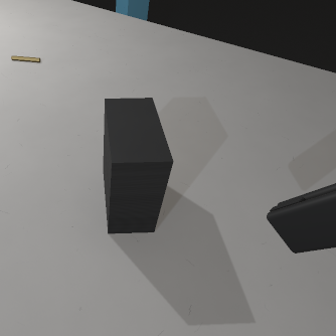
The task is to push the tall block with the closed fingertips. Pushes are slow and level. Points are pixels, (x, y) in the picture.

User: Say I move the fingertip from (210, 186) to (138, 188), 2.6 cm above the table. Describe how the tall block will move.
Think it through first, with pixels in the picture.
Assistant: In the picture, it goes mostly left.
The center of mass is at (129, 166). Projected to the push's height, it's at (129, 173).
The push's line passes below the center of mass.
Pushing left, below the center of mass, turns it clockwise.
Answer: It slides, and turns clockwise by about 25° (seen from above).
